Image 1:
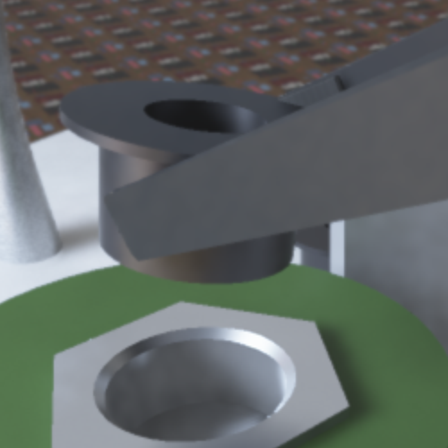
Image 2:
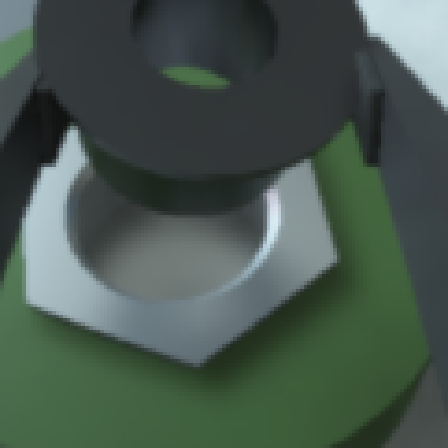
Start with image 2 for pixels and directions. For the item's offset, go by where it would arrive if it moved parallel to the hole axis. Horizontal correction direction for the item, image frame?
left

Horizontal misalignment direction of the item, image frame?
right

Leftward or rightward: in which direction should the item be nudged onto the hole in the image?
Leftward

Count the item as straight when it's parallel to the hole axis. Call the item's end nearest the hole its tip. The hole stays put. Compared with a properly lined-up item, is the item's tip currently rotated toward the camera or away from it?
The tip is rotated 5.7° away from the camera.

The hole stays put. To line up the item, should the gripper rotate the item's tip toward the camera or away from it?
Rotate the tip 5.7° toward the camera.

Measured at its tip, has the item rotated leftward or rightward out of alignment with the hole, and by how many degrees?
Leftward, 8.0°

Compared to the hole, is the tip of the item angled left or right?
Left.

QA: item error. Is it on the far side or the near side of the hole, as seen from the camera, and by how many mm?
Near side, 1.8 mm
